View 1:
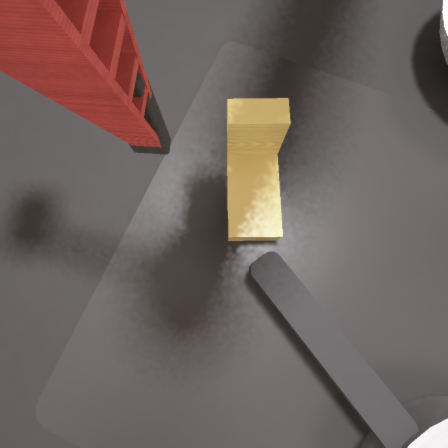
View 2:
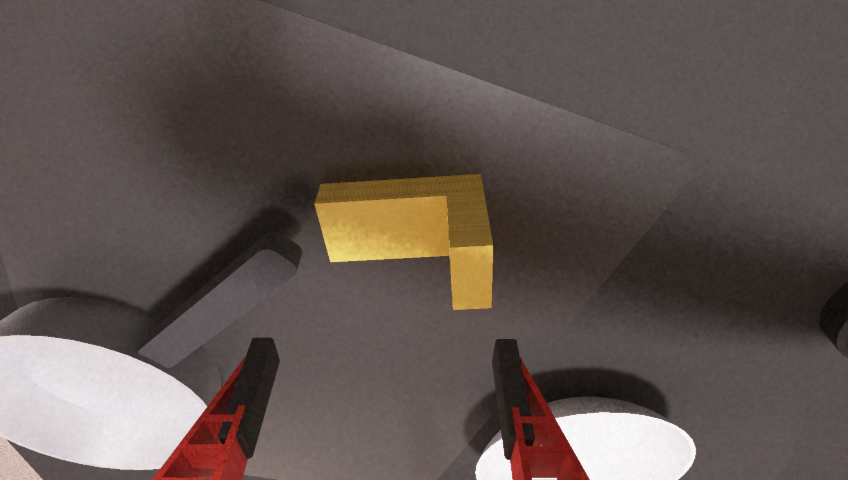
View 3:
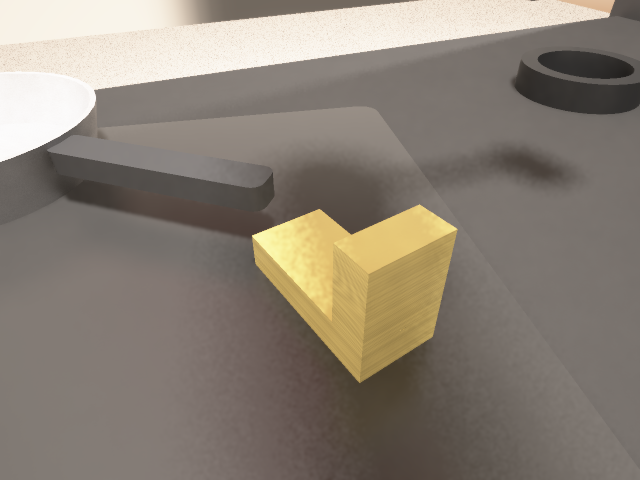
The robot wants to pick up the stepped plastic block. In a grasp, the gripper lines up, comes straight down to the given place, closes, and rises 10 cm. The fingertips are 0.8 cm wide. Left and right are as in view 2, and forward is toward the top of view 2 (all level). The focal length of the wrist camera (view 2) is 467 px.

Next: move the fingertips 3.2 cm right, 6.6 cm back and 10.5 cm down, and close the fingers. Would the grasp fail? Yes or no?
Yes
